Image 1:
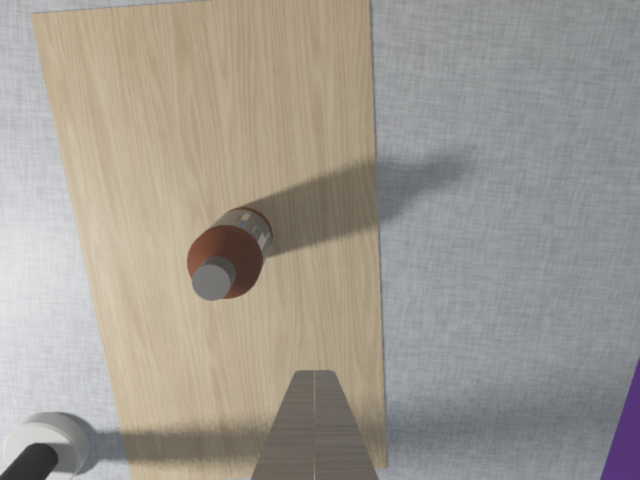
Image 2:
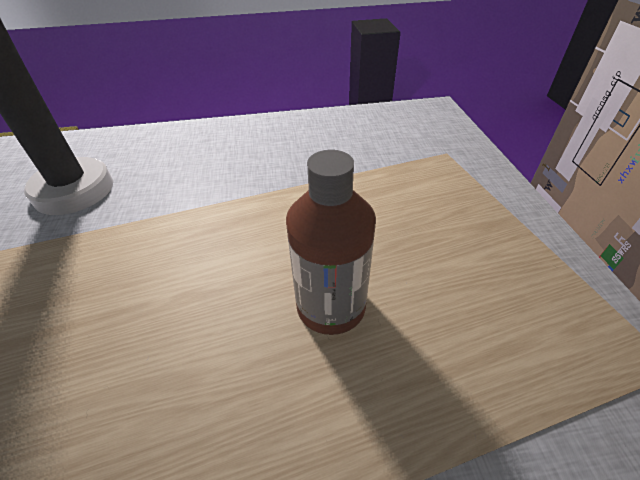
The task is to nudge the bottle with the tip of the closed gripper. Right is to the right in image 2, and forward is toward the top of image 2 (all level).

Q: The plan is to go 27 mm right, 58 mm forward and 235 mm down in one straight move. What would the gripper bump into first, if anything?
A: Nothing
